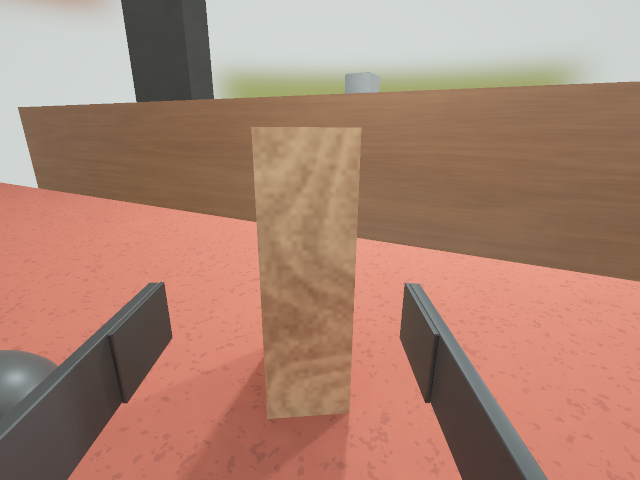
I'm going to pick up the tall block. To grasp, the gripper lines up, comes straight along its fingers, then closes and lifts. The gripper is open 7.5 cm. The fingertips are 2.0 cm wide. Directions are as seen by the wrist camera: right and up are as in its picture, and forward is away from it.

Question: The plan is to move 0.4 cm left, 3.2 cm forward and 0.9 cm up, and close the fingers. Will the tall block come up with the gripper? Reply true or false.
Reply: true

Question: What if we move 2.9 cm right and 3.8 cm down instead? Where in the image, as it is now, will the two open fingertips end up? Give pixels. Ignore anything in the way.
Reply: [260, 429] and [492, 428]

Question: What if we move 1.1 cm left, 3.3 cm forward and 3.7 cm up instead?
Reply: [179, 204] and [357, 205]
